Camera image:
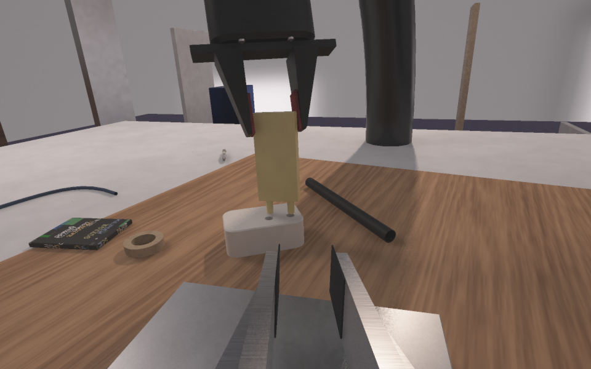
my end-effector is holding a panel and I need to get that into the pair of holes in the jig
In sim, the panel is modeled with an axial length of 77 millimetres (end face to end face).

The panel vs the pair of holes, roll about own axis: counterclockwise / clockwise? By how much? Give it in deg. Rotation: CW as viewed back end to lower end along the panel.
clockwise, 24°

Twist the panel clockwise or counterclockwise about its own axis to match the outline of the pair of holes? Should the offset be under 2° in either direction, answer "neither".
counterclockwise

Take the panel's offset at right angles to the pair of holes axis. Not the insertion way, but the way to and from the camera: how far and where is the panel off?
3 mm too far from the camera

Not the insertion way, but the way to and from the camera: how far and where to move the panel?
3 mm closer to the camera

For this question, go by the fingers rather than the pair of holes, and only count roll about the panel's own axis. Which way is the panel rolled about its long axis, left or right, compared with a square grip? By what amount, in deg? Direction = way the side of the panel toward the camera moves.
left, 24°

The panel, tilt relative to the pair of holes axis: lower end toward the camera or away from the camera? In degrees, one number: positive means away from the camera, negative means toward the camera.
-3

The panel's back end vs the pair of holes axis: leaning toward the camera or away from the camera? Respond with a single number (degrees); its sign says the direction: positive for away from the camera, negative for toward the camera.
3
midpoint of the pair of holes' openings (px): (279, 216)
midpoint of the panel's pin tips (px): (280, 212)
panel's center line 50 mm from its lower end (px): (276, 149)
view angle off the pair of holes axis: 64°
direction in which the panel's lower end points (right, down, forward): [0.04, 0.95, 0.30]
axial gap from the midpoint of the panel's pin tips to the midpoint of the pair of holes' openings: 2 mm
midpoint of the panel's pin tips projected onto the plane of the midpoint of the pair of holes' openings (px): (280, 215)
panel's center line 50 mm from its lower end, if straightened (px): (277, 150)
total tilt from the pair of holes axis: 3°
